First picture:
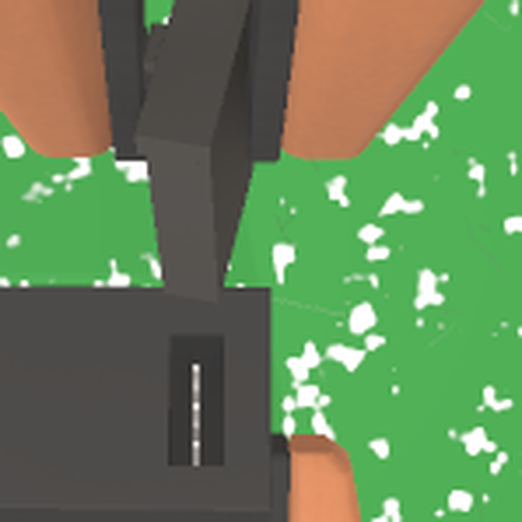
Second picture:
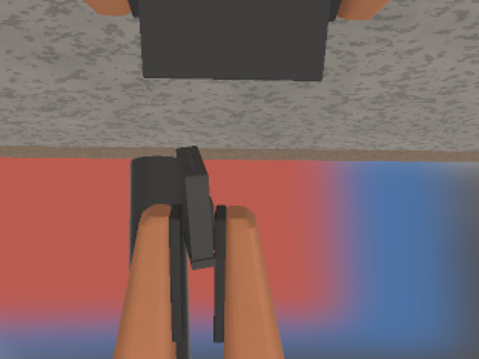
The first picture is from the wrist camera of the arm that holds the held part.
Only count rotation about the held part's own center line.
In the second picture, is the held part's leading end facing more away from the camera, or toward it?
Toward
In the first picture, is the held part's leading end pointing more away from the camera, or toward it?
Away
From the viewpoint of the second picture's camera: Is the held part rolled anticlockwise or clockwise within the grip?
Anticlockwise
